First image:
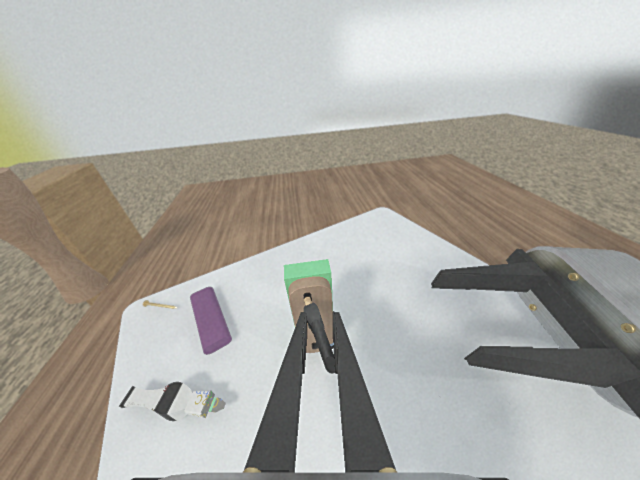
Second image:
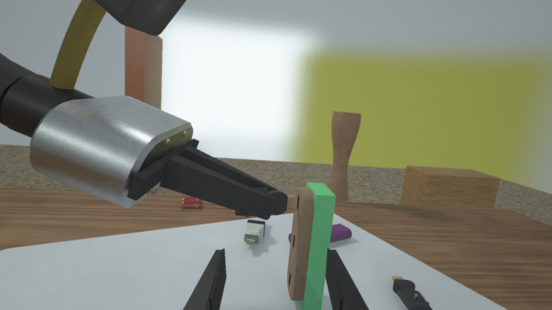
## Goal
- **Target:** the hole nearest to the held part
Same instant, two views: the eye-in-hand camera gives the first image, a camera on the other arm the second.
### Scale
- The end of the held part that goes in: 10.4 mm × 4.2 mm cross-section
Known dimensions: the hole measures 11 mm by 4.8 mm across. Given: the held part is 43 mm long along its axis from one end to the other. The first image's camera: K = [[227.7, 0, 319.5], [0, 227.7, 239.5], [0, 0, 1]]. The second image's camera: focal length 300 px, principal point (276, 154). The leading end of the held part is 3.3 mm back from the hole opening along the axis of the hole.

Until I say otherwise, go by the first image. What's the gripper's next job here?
Swing the held part's rear end 11 degrees to the left, pivoting on its leading end. Roll it 8 degrees clockwise, as seen from its rear end. Then guide it straight in.
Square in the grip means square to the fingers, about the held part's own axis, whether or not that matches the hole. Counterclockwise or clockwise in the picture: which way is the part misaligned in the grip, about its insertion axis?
counterclockwise
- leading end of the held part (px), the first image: (308, 301)
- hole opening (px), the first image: (307, 298)
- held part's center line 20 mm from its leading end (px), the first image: (317, 327)
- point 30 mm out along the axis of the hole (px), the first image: (312, 340)
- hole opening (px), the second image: (298, 202)
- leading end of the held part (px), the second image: (293, 202)
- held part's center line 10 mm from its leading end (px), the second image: (281, 202)
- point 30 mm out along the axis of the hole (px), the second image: (258, 200)
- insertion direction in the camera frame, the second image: [0.99, 0.07, 0.13]
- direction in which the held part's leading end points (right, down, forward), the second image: [0.95, 0.06, 0.31]
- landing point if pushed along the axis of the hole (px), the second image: (298, 202)
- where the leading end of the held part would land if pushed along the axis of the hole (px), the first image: (307, 297)
